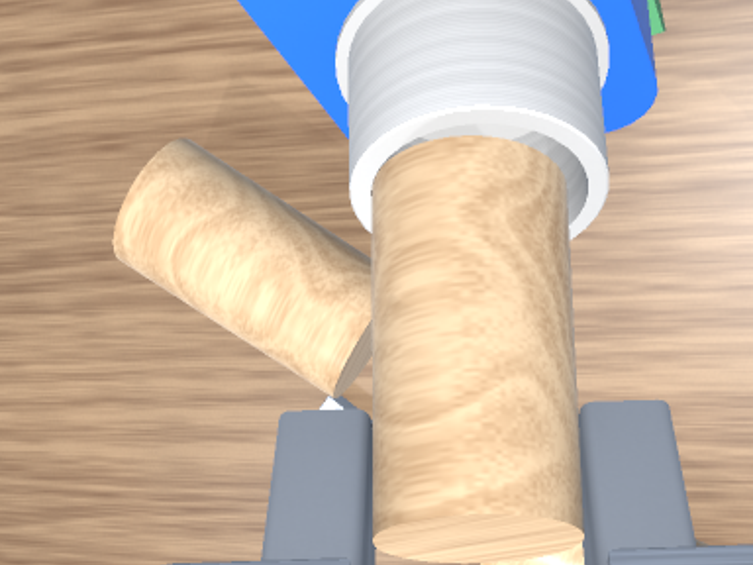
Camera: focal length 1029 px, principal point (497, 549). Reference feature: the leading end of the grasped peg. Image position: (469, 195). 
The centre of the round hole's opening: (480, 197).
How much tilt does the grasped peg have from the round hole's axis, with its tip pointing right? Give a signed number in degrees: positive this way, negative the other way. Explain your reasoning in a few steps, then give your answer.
Tip at (469, 195)
50 mm back along its center line: (477, 515)
If it were straight, that would be at (486, 508)
The difference has a component of 8.9 px left
At about 7.19 px/mm, that's 8.9 / 7.19 = 1.2 mm
Its tail end leans asin(1.2 / 50) = 1° that way, so its tip points right
So: 1
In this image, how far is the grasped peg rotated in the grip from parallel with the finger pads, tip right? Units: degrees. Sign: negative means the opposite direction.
0
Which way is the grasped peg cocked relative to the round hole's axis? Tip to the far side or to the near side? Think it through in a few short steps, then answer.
If it were straight, the grasped peg would be seen about 55° from end-on
It's seen about 58° from end-on
Its tail end leans 58 - 55 = 3° to the far side, so its tip points to the near side
So: Near side
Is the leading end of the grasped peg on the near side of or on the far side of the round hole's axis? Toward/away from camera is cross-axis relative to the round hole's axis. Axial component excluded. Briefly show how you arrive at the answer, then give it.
Tip at (469, 195), round hole at (480, 197)
Gap along the axis ≈ 4.8 mm
Pushed straight in, it lands at (468, 168)
Its miss has a component of 30.0 px to the near side
Scale that way ≈ 4.0 px/mm
Offset = 30.0 / 4.0 = 7.5 mm
So: Near side
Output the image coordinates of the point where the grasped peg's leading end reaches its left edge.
(372, 198)
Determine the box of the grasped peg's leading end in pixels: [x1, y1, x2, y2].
[371, 135, 567, 245]
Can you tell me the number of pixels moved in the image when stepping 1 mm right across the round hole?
6.3
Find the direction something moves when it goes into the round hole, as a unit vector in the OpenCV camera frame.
[-0.05, -0.96, 0.28]
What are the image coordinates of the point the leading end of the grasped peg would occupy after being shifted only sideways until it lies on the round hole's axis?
(481, 223)
